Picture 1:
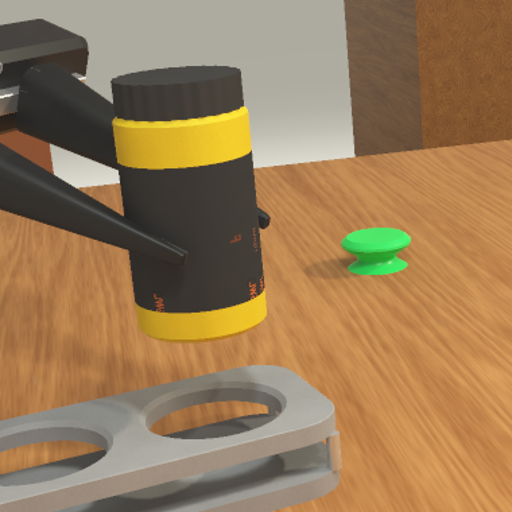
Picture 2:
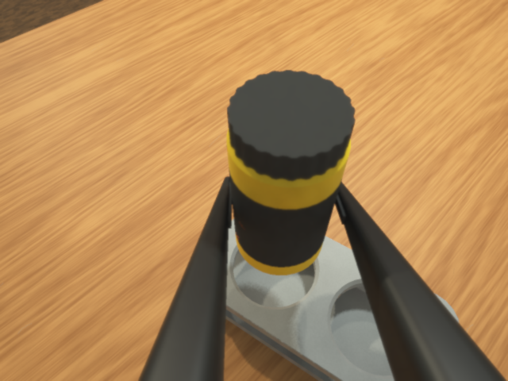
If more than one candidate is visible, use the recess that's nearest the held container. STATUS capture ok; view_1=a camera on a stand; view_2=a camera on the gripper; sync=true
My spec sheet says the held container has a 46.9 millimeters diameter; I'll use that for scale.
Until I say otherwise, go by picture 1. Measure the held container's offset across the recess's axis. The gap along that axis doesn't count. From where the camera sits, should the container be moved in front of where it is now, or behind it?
behind
